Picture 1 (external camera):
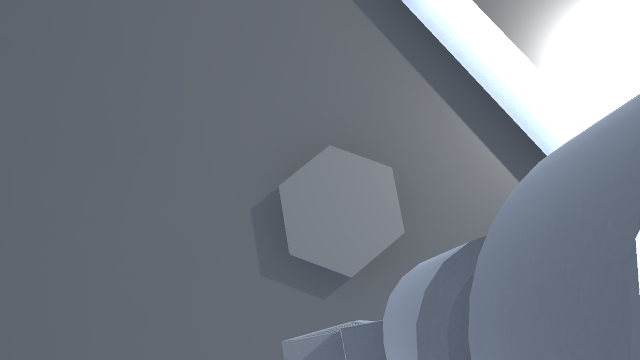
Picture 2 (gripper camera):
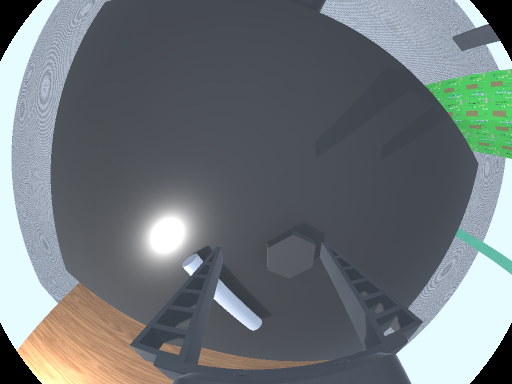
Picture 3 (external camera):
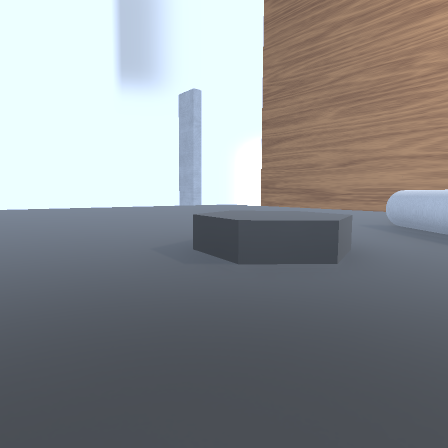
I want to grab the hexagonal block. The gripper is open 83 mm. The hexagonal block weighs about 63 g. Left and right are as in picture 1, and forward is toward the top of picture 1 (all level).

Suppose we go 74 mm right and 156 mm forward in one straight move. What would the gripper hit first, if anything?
Nothing
